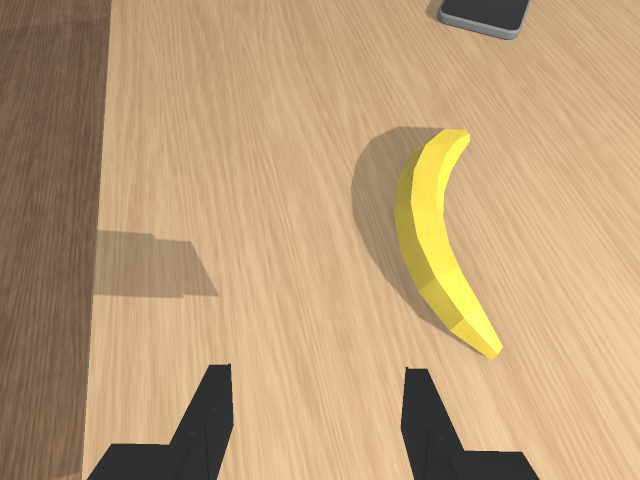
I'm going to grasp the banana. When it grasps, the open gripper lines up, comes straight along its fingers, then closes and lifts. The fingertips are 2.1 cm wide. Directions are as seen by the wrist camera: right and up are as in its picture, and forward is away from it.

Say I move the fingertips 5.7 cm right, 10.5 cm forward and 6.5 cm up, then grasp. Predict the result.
It's held firmly, and lifts cleanly.

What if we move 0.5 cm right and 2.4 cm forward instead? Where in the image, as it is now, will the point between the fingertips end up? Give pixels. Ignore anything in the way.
(332, 368)

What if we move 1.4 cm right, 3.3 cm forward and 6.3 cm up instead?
(355, 195)

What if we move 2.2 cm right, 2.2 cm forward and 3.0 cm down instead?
(382, 457)
